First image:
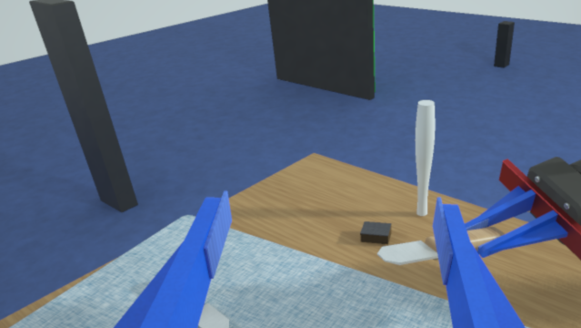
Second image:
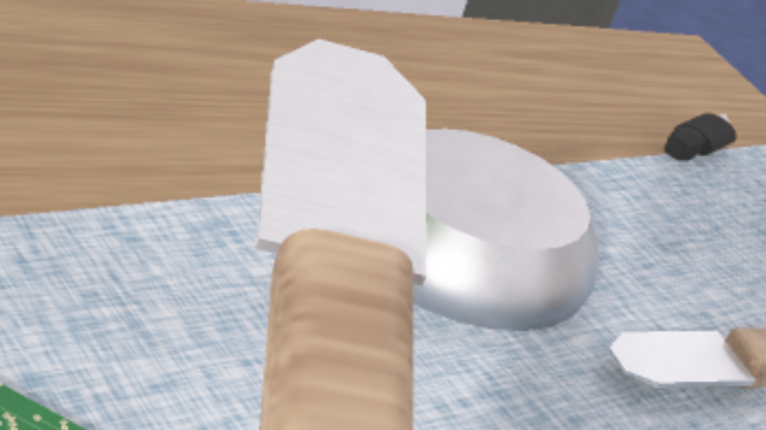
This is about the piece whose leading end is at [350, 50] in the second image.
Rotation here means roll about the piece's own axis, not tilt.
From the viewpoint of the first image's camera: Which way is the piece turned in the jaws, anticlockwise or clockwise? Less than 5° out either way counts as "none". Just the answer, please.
Anticlockwise
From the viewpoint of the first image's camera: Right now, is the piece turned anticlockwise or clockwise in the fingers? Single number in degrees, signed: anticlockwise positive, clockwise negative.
+15.5
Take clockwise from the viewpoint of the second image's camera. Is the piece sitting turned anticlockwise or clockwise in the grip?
Clockwise
